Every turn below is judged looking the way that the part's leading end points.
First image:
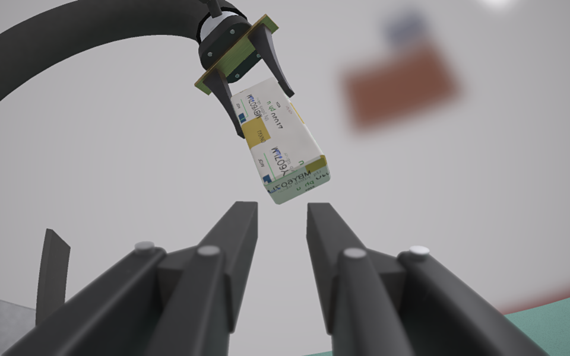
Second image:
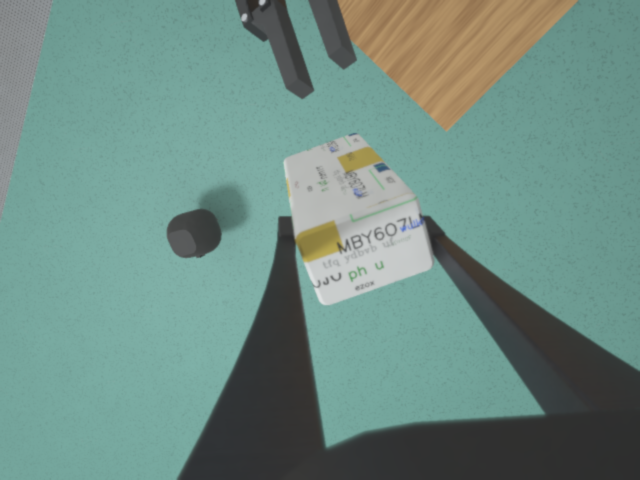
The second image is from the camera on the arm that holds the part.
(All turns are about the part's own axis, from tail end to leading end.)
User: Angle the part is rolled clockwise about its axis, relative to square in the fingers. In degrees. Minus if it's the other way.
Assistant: -21.1
